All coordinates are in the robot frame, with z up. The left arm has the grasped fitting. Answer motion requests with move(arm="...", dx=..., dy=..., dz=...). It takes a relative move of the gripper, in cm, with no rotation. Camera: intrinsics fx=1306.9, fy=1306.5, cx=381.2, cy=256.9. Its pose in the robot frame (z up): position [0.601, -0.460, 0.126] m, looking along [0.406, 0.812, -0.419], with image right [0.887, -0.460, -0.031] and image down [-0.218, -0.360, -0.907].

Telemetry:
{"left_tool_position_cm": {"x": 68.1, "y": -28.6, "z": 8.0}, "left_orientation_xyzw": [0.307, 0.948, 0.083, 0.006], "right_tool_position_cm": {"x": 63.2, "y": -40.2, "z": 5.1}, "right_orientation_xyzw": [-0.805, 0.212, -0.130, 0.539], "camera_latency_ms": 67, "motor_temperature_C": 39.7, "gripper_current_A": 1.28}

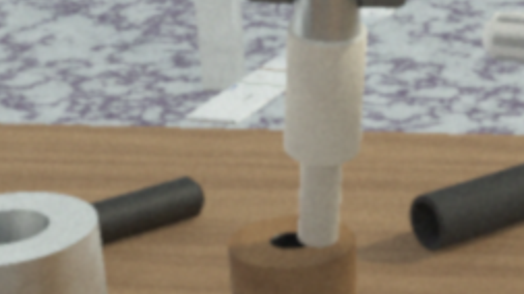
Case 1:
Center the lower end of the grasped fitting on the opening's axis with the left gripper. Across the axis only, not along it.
move(arm="left", dx=-0.4, dy=0.2, dz=0.0)
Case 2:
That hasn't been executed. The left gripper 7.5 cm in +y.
move(arm="left", dx=0.0, dy=7.5, dz=0.0)
